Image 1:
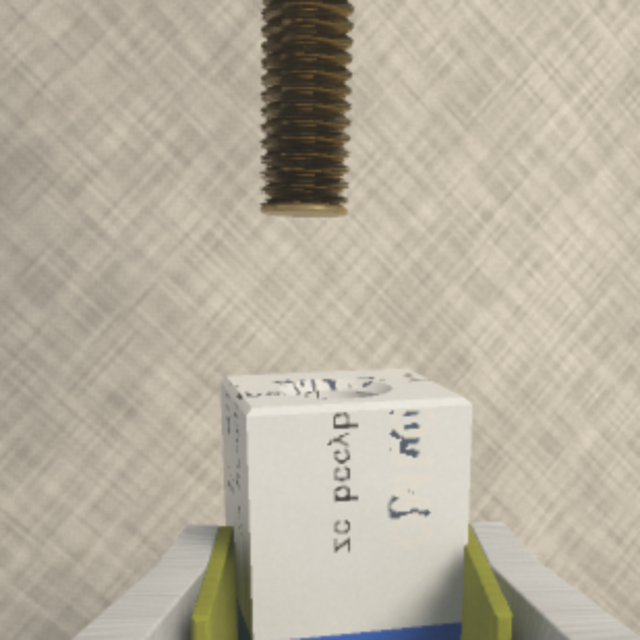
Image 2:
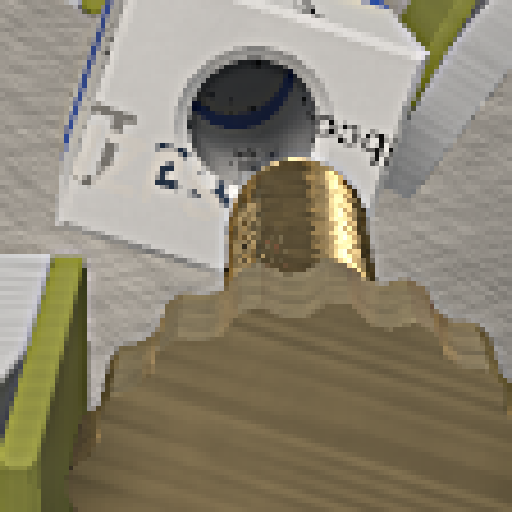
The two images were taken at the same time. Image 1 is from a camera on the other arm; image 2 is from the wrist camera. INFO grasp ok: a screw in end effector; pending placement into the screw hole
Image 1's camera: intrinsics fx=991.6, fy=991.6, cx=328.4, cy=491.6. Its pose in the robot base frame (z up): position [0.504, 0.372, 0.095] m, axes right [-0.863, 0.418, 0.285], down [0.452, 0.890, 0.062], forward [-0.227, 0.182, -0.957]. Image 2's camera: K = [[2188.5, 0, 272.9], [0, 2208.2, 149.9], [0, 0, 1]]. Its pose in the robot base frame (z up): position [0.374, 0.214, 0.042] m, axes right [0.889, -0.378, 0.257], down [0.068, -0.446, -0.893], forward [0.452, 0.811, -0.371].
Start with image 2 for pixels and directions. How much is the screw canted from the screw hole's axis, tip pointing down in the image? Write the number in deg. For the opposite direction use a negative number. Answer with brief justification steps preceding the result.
Tip at (297, 223)
50 mm back along its center line: (306, 449)
If it were straight, that would be at (361, 410)
The difference has a component of 39.0 px down in the image
At about 15.26 px/mm, that's 39.0 / 15.26 = 2.6 mm
Its rear end leans asin(2.6 / 50) = 3° that way, so its tip points up in the image
Answer: -3

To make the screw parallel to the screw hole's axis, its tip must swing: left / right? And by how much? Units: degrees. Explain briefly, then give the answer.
Tip at (297, 223)
50 mm back along its center line: (306, 449)
If it were straight, that would be at (361, 410)
The difference has a component of 54.3 px left
At about 15.79 px/mm, that's 54.3 / 15.79 = 3.4 mm
Its rear end leans asin(3.4 / 50) = 4° that way, so its tip points right
Answer: 4° left

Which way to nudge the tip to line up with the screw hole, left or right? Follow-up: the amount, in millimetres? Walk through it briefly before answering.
Tip at (297, 223), screw hole at (254, 126)
Gap along the axis ≈ 22.5 mm
Pushed straight in, it lands at (277, 167)
Its miss has a component of 23.3 px right
Scale that way ≈ 10.49 px/mm
Offset = 23.3 / 10.49 = 2.2 mm
Answer: 2.2 mm left

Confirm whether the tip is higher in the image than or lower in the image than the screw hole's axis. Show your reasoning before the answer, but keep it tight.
Tip at (297, 223), screw hole at (254, 126)
Gap along the axis ≈ 22.5 mm
Pushed straight in, it lands at (277, 167)
Its miss has a component of 41.6 px down in the image
Scale that way ≈ 10.39 px/mm
Offset = 41.6 / 10.39 = 4.0 mm
Answer: lower

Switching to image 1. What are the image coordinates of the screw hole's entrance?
(335, 388)

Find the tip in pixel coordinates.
(304, 214)

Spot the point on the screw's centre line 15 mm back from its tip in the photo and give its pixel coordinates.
(306, 92)

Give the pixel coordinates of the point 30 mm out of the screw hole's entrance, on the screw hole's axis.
(334, 152)

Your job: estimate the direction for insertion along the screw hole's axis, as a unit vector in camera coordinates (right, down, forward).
[0.01, 0.96, 0.27]

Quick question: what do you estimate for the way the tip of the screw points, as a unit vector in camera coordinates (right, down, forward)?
[-0.02, 0.98, 0.20]

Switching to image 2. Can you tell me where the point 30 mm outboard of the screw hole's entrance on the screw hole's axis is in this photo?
(277, 197)

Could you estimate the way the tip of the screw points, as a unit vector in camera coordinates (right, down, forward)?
[0.00, -0.25, 0.97]

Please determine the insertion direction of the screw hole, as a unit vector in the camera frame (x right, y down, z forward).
[-0.07, -0.20, 0.98]

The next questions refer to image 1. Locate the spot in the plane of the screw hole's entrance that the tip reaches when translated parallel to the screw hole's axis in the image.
(306, 385)
